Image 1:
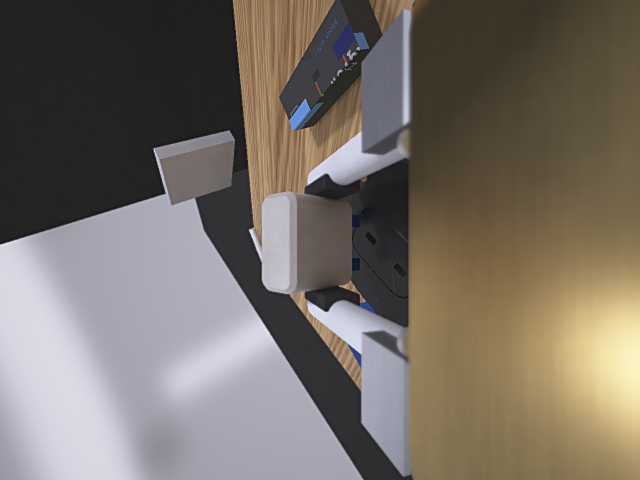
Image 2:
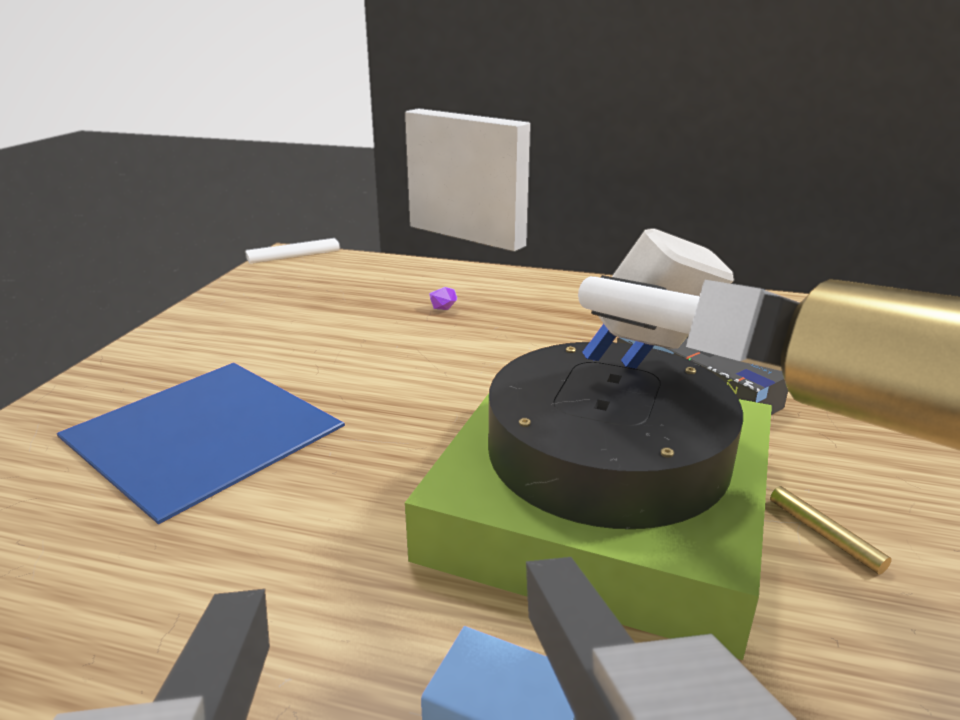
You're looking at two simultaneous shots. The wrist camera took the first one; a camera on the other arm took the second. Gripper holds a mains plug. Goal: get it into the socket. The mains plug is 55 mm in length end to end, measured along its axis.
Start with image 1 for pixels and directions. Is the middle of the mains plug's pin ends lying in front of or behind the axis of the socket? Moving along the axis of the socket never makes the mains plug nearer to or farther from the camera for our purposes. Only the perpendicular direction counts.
Behind
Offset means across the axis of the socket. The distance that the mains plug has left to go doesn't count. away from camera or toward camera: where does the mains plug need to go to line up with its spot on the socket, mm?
toward camera, 7.7 mm
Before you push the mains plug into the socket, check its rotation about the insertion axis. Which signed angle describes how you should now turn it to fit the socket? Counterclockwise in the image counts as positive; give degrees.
+43°
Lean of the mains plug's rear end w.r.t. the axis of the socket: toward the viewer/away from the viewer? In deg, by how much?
25° toward
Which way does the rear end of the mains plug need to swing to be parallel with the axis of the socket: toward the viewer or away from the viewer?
Away
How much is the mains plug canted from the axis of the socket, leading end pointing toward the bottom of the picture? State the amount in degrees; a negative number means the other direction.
15
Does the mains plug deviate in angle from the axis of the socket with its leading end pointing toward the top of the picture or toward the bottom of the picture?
Down
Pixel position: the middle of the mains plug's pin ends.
(357, 242)
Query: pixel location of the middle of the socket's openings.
(385, 253)
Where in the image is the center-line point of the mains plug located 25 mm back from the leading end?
(325, 242)
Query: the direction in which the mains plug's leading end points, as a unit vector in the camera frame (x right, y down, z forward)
[0.69, 0.00, 0.73]
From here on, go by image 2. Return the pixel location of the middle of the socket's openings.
(608, 391)
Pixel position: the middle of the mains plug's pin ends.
(609, 361)
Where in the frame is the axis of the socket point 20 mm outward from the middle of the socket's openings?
(612, 345)
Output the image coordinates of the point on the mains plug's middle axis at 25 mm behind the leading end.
(645, 313)
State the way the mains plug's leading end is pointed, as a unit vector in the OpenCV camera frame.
[-0.48, 0.74, 0.48]
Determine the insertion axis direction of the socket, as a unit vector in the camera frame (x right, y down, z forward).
[0.00, 0.89, 0.46]
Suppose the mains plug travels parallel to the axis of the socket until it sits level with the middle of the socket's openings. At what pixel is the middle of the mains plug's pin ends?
(608, 374)
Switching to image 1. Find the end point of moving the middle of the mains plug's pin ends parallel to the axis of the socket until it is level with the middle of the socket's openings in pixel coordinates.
(365, 238)
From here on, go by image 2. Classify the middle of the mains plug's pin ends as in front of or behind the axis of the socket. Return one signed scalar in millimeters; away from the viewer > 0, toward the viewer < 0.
14.0
